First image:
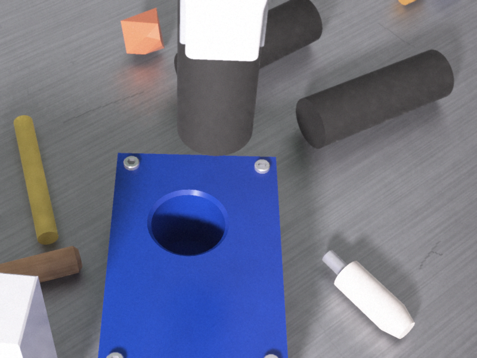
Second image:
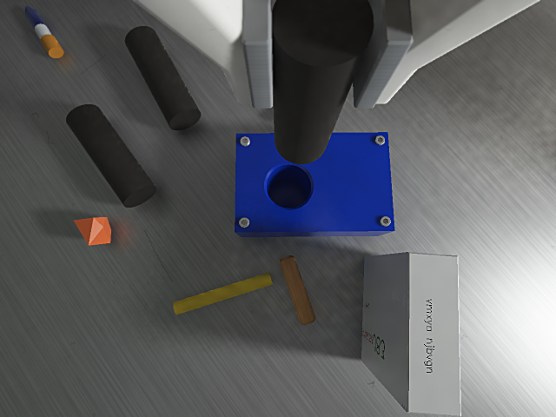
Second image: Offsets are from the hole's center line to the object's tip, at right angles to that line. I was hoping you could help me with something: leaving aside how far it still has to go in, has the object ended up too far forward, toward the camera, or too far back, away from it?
back
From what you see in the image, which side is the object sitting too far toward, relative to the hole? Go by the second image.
The right
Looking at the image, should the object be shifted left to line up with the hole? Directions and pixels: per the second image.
Yes
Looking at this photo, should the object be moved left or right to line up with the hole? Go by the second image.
It should be moved left.
